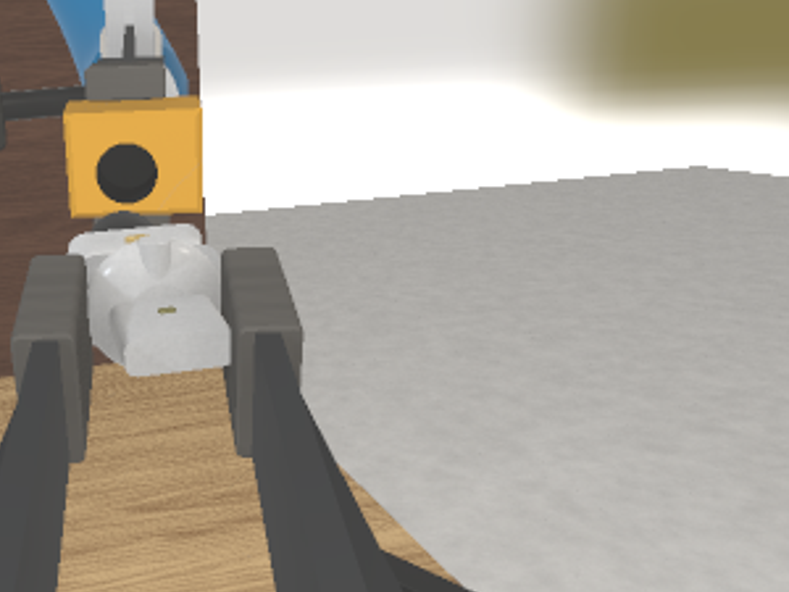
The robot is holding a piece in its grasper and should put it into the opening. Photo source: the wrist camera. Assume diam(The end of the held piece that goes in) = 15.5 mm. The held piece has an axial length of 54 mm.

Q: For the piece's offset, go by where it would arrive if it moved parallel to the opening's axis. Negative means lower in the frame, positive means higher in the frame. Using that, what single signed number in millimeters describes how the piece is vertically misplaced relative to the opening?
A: +2 mm

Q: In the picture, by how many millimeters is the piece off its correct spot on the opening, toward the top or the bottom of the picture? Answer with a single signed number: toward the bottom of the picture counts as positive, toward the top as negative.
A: -2 mm

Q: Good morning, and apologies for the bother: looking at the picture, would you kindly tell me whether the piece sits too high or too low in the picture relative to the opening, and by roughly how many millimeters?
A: Too high, by 2 mm

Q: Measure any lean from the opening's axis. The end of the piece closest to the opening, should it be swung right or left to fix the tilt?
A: It should be swung right.

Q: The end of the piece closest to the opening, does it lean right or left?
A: It leans left.

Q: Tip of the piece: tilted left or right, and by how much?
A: Left by 11°
